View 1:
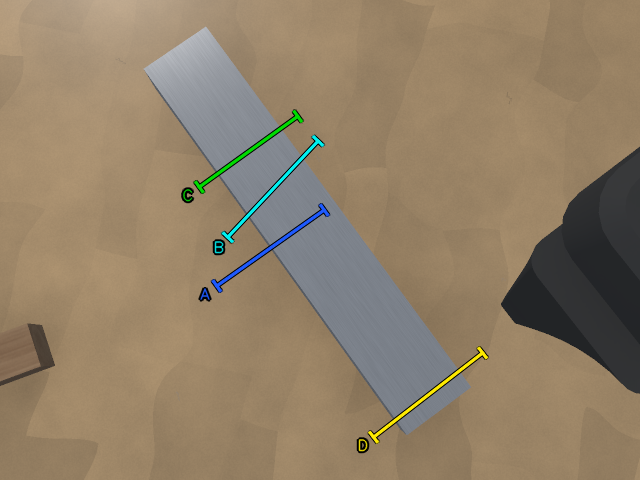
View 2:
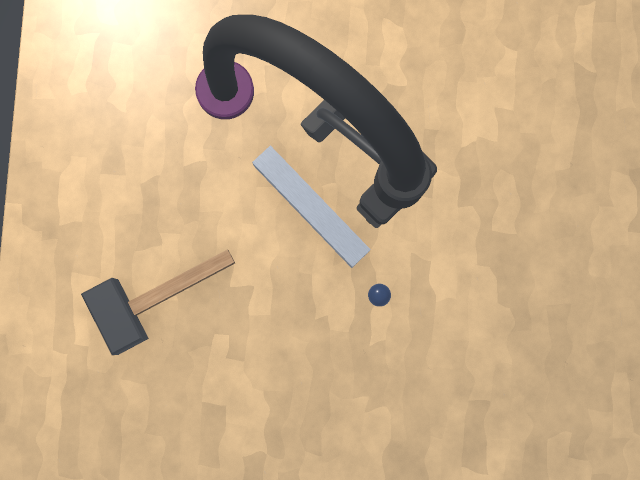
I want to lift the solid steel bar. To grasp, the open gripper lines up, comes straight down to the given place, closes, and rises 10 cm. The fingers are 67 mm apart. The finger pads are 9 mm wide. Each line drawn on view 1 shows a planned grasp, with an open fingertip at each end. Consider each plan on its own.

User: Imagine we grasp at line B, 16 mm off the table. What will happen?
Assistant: It swings in the fingers, since they grip too far from its center of mass.

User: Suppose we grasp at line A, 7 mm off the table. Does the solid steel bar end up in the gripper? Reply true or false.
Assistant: false
